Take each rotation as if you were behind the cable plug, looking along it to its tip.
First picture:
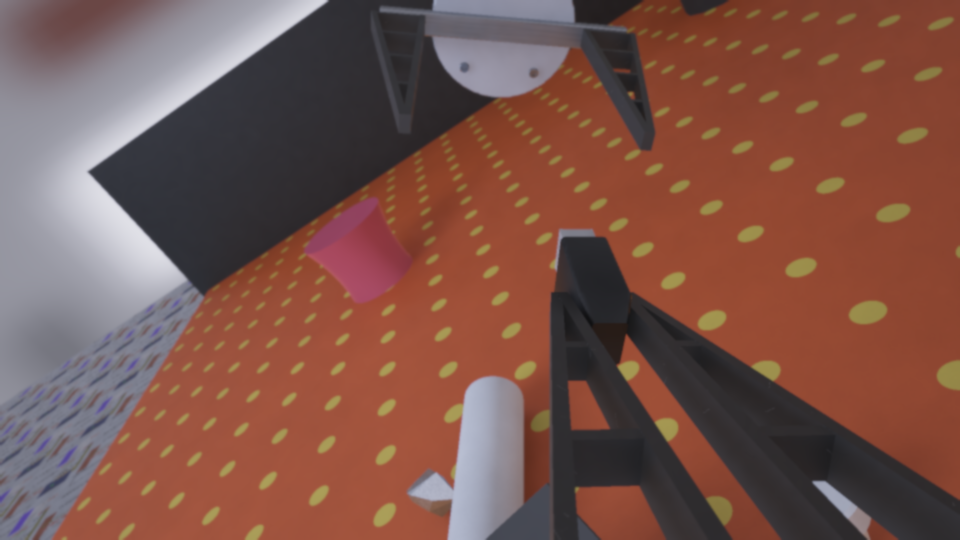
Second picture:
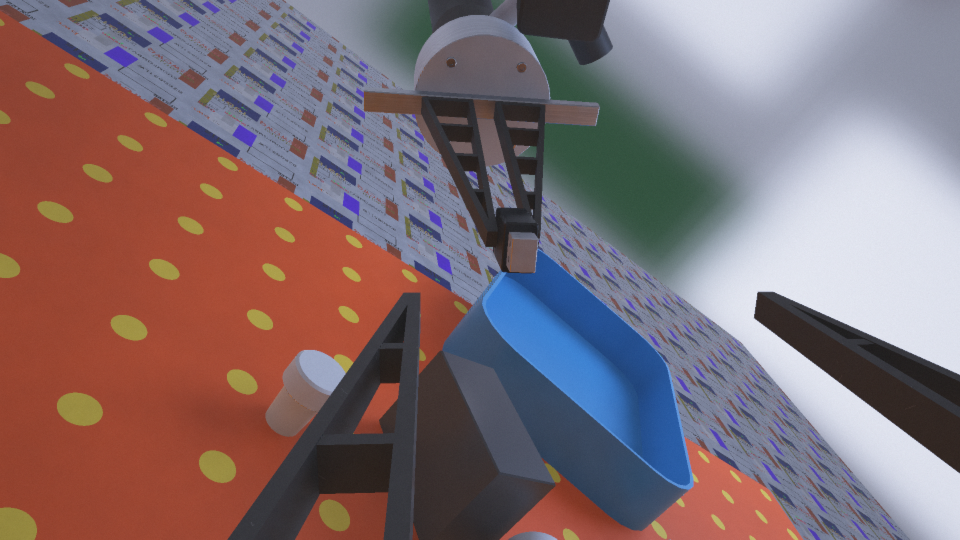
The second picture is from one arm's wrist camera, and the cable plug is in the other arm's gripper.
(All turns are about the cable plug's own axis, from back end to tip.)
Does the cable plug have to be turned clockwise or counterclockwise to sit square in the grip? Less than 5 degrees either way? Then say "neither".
neither
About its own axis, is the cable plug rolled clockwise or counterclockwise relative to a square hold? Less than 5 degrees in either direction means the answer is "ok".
ok
